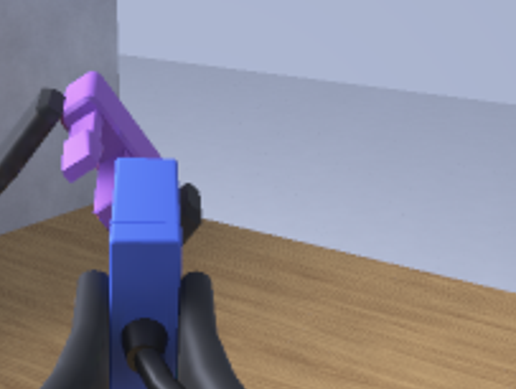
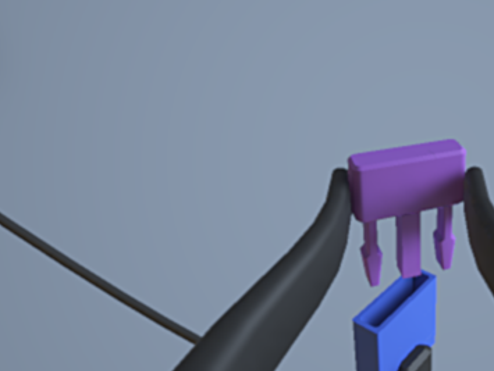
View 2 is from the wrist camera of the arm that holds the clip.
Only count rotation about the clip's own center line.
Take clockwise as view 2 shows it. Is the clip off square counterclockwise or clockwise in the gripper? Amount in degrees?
Counterclockwise, 19°

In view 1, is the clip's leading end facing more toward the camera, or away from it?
Toward
